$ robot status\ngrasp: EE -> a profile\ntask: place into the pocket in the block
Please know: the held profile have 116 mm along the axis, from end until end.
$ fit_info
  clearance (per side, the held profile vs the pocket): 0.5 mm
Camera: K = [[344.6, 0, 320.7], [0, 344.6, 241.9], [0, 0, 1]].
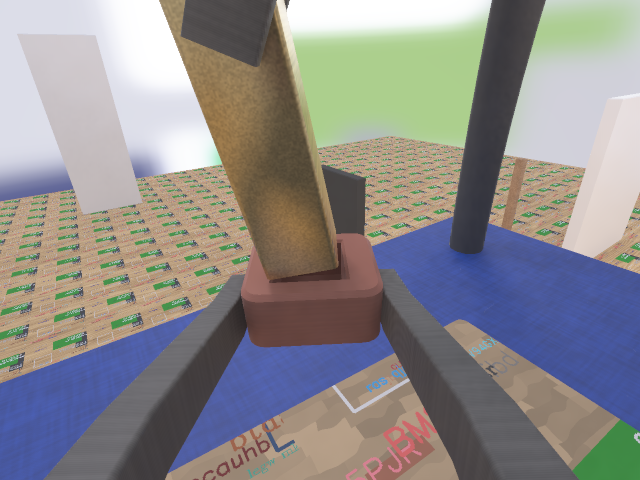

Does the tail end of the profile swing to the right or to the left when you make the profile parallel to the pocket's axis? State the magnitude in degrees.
10.3 degrees right
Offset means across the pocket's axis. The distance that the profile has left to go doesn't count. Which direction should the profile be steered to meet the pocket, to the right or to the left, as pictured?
It should be steered to the right.
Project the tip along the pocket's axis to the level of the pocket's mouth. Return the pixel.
(304, 263)
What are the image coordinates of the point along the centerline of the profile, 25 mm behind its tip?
(288, 202)
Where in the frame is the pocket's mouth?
(309, 259)
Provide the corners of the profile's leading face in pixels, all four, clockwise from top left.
(274, 240), (335, 228), (338, 268), (266, 280)
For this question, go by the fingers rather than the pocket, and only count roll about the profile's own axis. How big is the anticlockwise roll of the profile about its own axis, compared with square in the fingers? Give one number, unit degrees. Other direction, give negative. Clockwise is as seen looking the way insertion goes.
-2.3
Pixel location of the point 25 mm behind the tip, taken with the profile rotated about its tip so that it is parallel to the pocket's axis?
(299, 199)
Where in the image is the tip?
(303, 252)
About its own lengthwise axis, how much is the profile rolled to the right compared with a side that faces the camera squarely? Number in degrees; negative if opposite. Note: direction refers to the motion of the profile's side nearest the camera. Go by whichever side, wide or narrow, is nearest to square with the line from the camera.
-11.6
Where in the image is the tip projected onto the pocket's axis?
(308, 248)
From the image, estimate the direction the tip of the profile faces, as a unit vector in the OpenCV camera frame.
[0.21, 0.81, 0.54]
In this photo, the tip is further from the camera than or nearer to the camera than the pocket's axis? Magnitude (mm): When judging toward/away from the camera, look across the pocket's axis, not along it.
3.3 mm nearer
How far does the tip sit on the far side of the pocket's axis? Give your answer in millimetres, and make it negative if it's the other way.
-3.3
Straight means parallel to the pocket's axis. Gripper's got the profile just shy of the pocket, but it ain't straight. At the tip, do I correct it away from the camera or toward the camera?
Toward
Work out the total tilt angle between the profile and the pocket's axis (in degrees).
10.7
